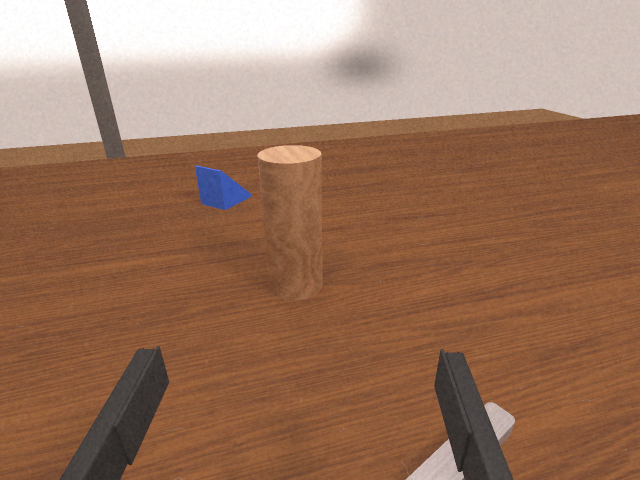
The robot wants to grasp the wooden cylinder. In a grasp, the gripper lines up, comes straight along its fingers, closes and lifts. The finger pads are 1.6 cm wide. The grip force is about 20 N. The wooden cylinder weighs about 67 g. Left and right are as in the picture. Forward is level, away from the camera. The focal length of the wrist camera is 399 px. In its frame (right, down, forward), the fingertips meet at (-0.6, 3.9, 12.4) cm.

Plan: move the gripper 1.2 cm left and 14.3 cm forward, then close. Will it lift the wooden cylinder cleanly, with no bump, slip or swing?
Yes

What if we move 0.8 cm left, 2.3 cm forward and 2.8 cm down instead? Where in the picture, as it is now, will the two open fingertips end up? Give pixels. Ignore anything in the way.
(177, 373) and (391, 376)

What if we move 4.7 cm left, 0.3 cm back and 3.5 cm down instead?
(48, 446) and (289, 450)

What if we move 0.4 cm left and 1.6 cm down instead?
(162, 399) and (419, 403)
